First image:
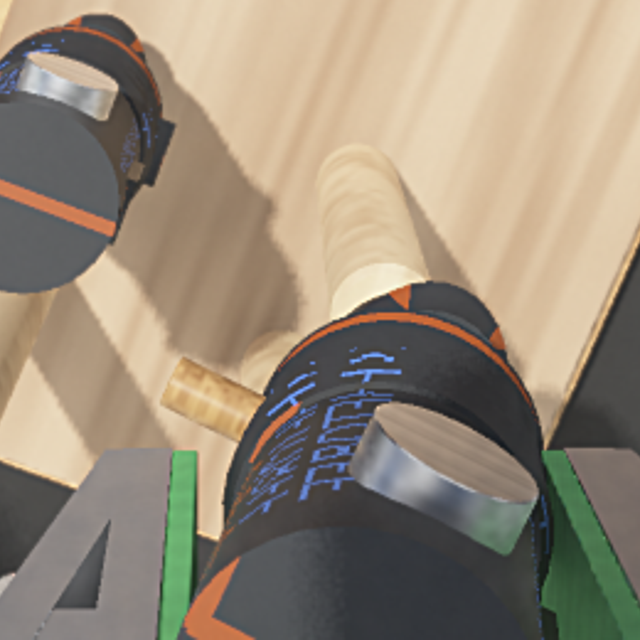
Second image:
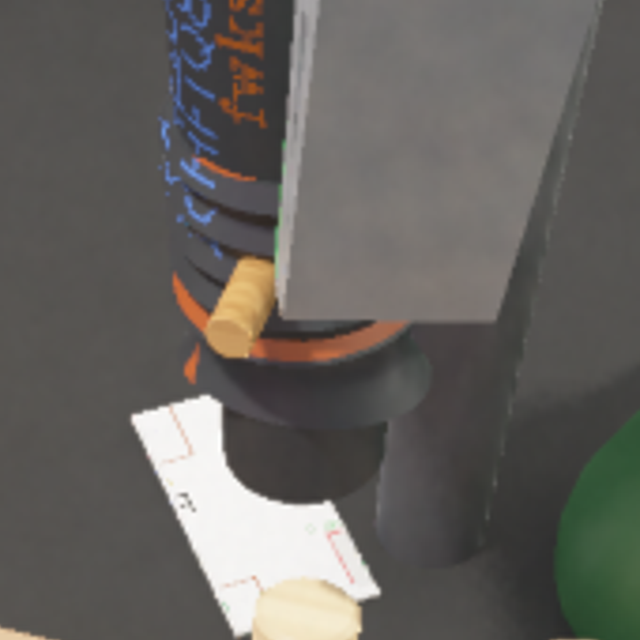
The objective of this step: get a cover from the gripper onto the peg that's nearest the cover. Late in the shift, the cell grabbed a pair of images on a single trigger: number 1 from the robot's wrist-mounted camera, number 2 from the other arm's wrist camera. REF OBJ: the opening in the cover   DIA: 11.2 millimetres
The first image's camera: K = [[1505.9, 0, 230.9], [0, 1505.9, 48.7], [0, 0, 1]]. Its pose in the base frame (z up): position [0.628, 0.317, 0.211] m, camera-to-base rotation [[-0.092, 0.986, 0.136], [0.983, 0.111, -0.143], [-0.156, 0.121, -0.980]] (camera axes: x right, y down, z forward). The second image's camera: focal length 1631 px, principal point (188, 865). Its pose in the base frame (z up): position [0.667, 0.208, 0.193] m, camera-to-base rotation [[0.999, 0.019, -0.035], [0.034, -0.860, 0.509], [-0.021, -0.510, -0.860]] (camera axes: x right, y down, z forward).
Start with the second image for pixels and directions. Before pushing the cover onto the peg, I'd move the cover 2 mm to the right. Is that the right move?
No. Swing the cover's rear end 4° to the right and 9° further from the camera, pivoting on its leading end. Then make that move, and guide it straight on.

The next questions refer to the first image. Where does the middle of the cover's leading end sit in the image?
(409, 375)

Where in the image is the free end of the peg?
(384, 317)

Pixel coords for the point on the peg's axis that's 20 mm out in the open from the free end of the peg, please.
(401, 398)

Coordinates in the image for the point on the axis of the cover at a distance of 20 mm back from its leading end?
(396, 453)

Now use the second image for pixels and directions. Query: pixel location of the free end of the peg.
(307, 607)

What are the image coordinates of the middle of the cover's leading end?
(304, 446)

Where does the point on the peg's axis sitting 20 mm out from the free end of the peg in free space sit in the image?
(325, 443)

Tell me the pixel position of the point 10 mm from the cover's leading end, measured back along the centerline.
(303, 362)

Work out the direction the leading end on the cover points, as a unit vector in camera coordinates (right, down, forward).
[0.07, 0.50, 0.86]

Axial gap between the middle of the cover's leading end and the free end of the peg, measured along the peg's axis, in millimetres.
19 mm

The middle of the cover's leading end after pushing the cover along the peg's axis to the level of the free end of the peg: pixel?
(289, 603)

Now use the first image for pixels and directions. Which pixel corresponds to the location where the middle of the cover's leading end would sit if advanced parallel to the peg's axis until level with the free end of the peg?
(392, 300)
